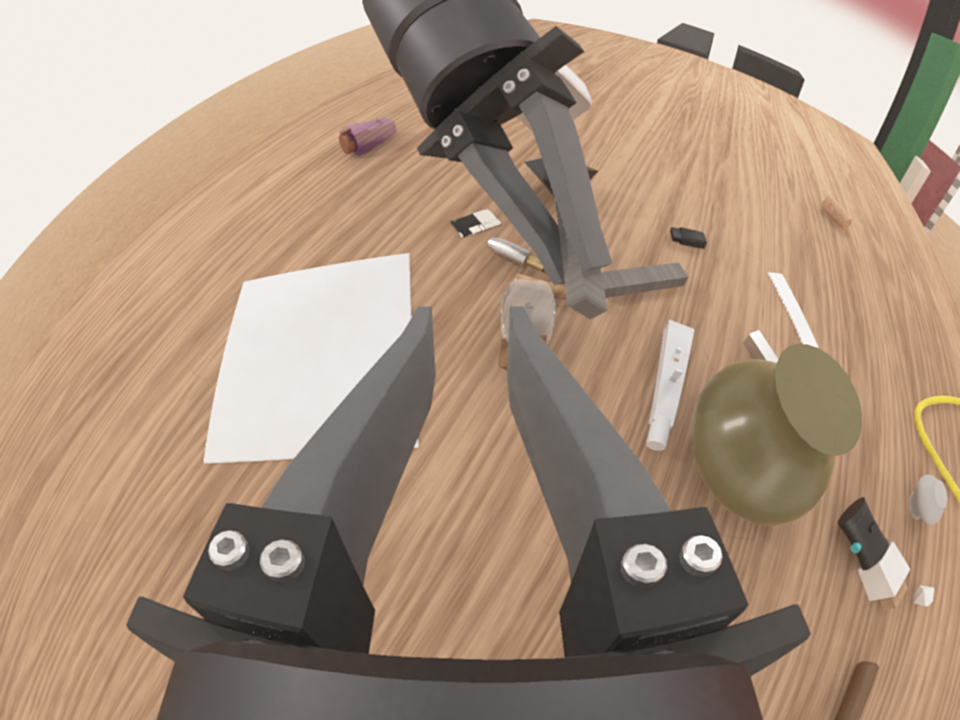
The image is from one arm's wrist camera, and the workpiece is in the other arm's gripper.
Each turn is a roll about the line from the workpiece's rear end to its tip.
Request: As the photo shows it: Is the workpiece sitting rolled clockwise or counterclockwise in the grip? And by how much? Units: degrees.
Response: Counterclockwise, 4.2°
